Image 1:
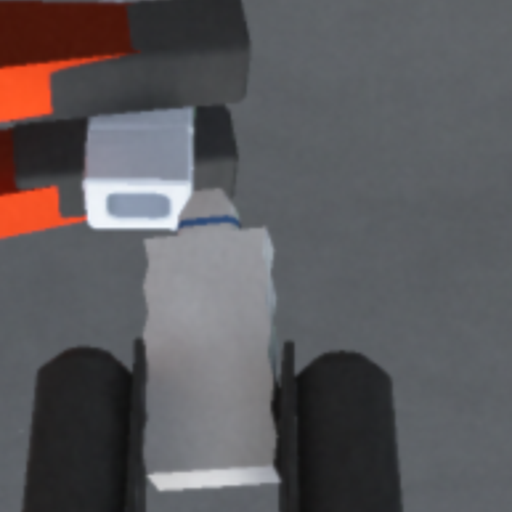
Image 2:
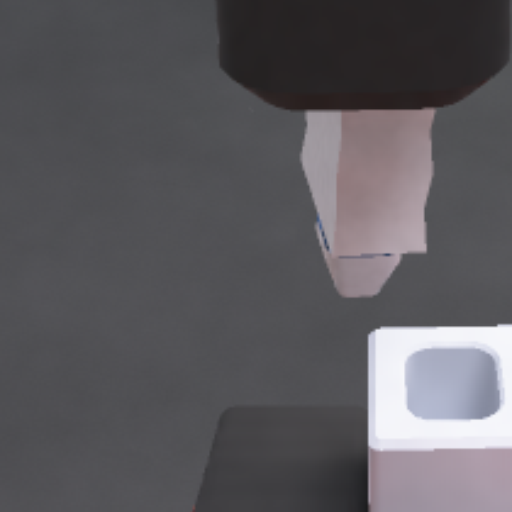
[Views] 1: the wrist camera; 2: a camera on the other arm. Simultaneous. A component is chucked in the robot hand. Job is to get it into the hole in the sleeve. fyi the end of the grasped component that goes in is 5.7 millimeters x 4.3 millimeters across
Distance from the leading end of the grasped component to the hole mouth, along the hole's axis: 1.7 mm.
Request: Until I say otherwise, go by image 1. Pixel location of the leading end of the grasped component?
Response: (208, 195)
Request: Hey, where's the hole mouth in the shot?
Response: (138, 207)
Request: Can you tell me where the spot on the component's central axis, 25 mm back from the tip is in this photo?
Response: (214, 466)
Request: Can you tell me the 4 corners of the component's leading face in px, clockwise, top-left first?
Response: (189, 191), (222, 188), (227, 199), (194, 202)
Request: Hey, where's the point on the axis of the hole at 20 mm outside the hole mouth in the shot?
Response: (127, 404)
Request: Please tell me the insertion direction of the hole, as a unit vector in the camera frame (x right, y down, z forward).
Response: [0.02, -0.75, 0.66]
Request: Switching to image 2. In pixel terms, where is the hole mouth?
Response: (451, 379)
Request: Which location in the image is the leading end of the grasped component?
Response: (355, 282)
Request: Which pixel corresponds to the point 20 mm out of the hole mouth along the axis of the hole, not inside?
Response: (455, 40)
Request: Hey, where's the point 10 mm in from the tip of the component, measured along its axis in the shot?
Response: (365, 123)
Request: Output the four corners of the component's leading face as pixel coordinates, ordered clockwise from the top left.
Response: (330, 268), (370, 266), (380, 295), (339, 297)
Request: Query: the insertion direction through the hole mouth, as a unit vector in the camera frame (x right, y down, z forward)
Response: [-0.01, 0.93, 0.37]
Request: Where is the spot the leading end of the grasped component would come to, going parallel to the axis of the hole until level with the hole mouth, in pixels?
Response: (355, 307)
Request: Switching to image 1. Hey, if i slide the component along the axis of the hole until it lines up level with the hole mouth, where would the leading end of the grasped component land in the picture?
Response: (208, 180)
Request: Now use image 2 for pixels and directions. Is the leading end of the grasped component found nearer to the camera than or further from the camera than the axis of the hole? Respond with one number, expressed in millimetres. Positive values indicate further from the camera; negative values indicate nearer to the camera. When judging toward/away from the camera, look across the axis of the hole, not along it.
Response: 7
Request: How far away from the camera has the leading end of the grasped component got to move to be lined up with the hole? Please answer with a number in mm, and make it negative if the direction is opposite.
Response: -7
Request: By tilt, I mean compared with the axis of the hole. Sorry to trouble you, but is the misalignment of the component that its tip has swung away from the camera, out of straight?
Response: No
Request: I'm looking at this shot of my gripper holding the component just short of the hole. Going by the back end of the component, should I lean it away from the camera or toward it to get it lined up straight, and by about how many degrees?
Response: Toward the camera, 2°
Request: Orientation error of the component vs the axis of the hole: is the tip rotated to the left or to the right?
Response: Left
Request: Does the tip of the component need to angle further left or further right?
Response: Further right
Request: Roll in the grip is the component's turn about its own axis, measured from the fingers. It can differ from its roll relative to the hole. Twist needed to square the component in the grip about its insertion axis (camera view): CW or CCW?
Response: CW
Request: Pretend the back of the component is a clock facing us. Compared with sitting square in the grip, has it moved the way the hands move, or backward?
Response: It has moved backward, 10°.
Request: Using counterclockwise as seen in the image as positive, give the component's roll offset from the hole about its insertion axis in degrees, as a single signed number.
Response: 11
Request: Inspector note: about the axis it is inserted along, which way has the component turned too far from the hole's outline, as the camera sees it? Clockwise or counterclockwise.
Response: counterclockwise
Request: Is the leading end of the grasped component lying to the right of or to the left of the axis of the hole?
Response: Left
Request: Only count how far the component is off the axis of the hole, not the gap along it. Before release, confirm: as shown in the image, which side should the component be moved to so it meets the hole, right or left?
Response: Right
